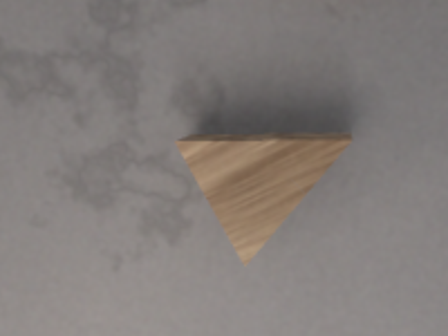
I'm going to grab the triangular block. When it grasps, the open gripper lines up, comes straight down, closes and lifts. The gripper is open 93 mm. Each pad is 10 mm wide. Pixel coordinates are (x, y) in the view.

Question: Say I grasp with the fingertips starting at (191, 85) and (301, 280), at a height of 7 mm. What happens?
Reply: It's held firmly, and lifts cleanly.
